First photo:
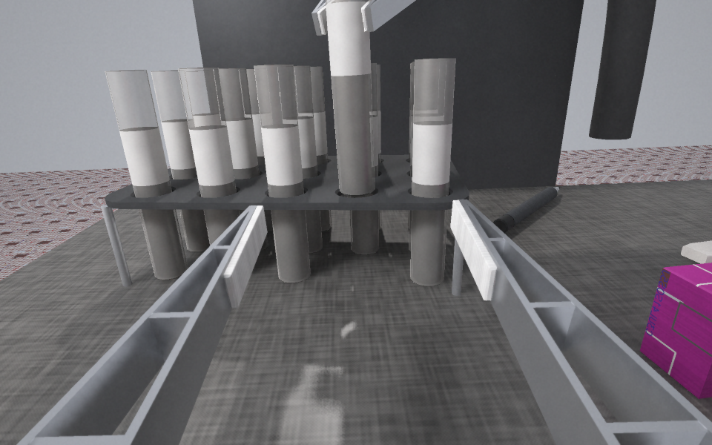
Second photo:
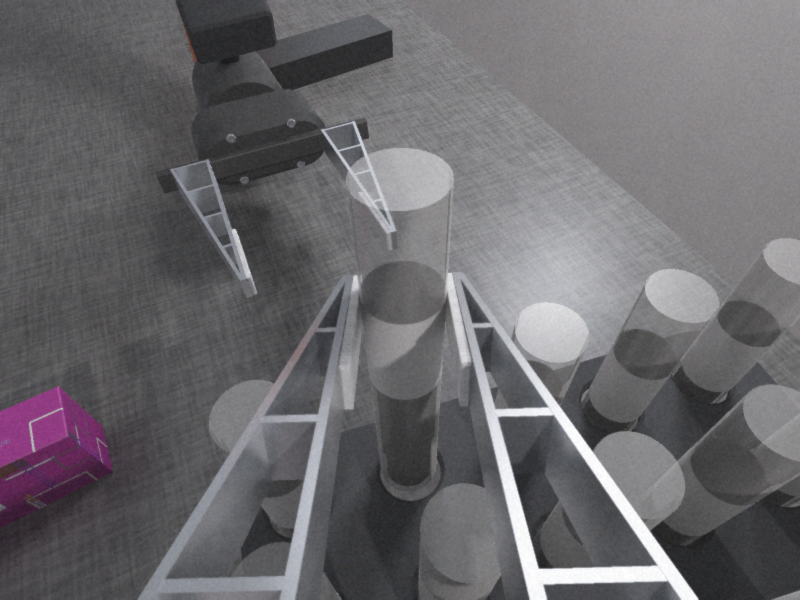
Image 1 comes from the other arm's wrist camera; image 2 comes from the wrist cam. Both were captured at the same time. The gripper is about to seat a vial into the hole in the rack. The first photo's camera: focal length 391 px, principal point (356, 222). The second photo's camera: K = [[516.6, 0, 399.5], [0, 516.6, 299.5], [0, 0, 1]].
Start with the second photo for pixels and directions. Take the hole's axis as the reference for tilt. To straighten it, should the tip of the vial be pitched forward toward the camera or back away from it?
The tip should be pitched back away from the camera.
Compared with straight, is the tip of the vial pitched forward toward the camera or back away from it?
The tip is pitched forward toward the camera.
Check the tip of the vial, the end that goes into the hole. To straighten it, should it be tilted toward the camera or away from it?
Away from it
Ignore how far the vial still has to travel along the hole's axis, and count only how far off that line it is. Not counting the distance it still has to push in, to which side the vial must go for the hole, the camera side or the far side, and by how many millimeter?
To the camera side, 0.8 mm.
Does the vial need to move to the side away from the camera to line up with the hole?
No
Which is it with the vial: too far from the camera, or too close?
Too far from the camera, 0.8 mm.
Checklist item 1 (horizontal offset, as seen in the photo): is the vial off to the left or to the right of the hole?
Left
